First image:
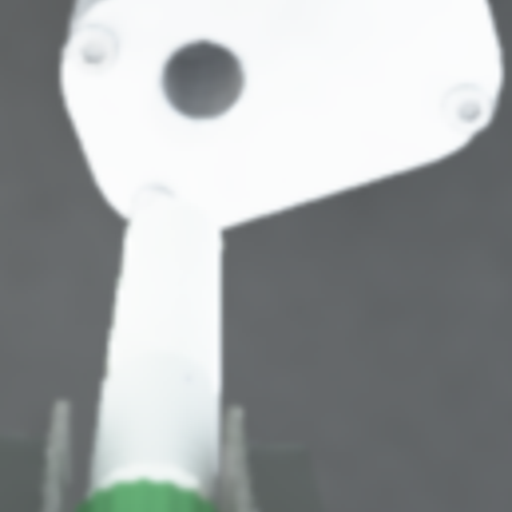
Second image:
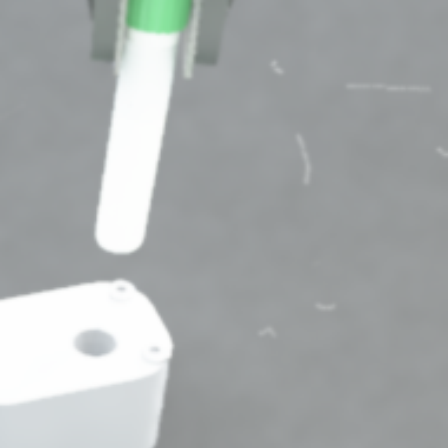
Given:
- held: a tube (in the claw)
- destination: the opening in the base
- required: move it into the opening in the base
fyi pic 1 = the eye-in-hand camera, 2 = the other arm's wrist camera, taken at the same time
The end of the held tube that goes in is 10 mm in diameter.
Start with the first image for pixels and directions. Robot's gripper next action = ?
Swing the tube's rear end 3 degrees to the right and 3 degrees nearer to the camera, pivoting on its tip. Shift the tube 4.9 mm to the right and 11.1 mm nearer to the camera. Then slide it straight in.
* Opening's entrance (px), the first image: (203, 83)
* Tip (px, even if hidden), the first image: (174, 235)
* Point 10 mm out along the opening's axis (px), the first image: (207, 109)
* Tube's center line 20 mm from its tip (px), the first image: (166, 331)
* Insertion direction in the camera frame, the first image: [0.00, -0.34, 0.94]
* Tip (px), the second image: (118, 239)
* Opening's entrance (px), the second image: (94, 340)
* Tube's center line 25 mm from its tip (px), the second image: (135, 138)
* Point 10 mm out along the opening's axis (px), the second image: (97, 307)
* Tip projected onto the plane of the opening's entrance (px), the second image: (111, 308)
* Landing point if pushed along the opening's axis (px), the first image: (171, 170)
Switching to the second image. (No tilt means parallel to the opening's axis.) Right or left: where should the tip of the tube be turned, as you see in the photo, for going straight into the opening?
right
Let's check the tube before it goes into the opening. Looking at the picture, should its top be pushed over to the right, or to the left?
Left
